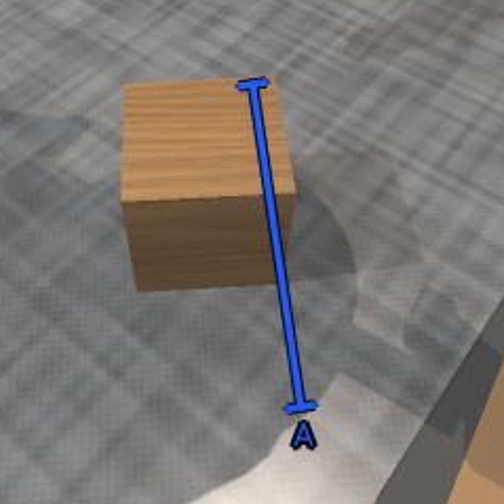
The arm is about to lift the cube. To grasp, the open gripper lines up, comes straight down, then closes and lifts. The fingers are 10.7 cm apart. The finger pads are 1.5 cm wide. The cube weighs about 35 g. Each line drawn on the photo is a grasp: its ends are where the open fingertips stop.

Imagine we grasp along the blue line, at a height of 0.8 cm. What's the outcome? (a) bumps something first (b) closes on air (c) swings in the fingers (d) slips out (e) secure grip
e
